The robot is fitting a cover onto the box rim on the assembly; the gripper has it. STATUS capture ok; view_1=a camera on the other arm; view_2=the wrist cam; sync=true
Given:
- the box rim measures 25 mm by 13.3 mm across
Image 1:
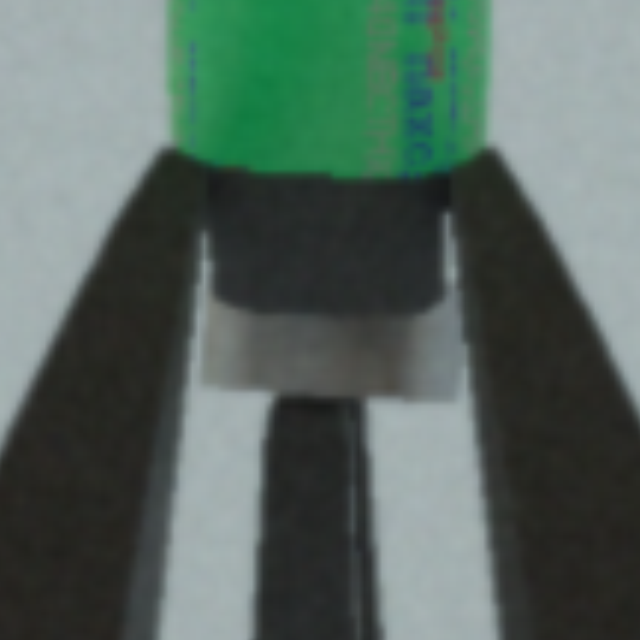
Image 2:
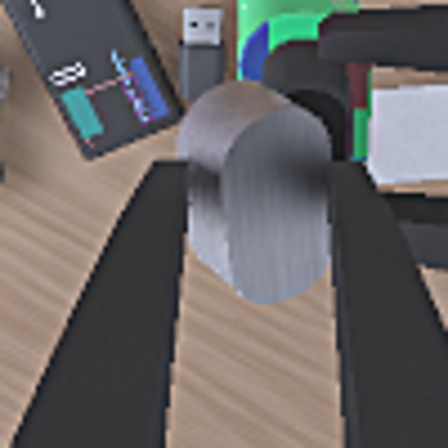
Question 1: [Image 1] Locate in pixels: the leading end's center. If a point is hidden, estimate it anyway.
(336, 277)

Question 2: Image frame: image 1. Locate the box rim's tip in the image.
(328, 284)

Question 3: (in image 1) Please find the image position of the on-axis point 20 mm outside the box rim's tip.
(327, 450)

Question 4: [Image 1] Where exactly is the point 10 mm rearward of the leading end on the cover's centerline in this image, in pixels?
(331, 369)

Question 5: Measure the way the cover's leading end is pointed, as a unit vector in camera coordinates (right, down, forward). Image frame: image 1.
[0.06, -0.97, 0.23]

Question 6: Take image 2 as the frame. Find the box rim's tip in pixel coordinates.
(306, 160)

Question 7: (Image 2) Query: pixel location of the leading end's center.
(234, 174)

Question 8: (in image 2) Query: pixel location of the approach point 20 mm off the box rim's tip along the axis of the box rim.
(310, 225)

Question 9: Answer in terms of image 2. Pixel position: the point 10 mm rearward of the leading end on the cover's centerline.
(270, 200)

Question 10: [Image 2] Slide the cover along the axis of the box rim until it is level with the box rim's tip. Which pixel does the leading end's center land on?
(235, 160)

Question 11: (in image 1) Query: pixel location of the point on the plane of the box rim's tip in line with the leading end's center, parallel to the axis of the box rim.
(336, 239)

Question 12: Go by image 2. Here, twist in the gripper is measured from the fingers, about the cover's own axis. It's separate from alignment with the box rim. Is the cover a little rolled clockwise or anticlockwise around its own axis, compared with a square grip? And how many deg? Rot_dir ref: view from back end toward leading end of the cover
7 degrees anticlockwise

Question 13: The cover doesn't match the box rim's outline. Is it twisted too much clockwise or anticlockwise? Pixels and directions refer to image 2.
anticlockwise

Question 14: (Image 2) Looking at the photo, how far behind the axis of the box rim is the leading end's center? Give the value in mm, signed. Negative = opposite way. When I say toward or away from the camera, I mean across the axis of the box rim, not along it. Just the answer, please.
0.0

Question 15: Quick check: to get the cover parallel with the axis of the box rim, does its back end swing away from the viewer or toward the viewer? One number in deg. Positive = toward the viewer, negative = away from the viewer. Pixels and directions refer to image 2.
-1

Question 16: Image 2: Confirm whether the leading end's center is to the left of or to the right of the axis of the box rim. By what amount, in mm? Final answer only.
10.3 mm left

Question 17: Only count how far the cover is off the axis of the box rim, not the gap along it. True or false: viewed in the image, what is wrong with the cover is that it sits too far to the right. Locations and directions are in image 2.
False

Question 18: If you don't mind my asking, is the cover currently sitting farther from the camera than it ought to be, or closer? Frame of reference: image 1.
farther

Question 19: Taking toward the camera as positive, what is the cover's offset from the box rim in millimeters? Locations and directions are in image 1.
-10.3 mm
